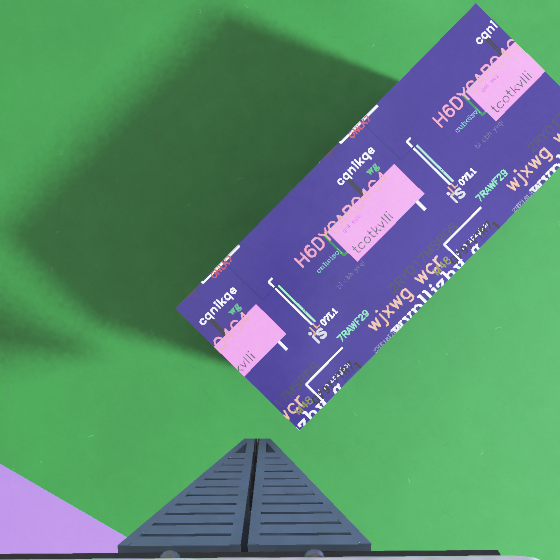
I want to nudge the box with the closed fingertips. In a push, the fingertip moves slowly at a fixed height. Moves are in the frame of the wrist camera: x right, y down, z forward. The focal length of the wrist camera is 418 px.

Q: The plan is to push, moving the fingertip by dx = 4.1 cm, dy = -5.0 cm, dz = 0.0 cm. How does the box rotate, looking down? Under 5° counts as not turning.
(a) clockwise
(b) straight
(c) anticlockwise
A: c
